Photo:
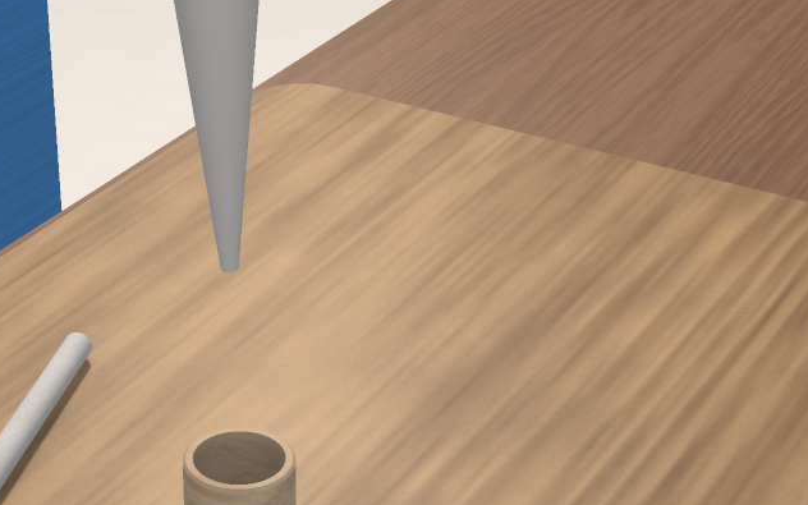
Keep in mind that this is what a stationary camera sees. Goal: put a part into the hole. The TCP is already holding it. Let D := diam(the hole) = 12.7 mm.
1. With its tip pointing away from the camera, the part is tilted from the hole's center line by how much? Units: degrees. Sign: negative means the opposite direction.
-1
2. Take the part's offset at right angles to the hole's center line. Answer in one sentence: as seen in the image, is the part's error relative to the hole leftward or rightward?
Its error is leftward.
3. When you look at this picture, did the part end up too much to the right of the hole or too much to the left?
left
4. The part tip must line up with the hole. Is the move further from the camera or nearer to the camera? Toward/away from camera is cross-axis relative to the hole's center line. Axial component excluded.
Nearer
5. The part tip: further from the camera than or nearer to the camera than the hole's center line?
Further
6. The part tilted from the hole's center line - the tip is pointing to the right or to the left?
Right
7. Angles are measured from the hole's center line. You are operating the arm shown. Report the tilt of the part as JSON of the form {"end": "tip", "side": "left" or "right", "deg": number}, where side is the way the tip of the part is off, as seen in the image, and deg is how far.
{"end": "tip", "side": "right", "deg": 2}
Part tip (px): [229, 268]
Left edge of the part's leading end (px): [220, 268]
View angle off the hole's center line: 55 deg
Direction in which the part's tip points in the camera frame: [0.04, 0.85, 0.52]
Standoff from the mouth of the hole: 28 mm
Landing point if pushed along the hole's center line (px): [232, 445]
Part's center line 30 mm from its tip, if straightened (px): [226, 50]
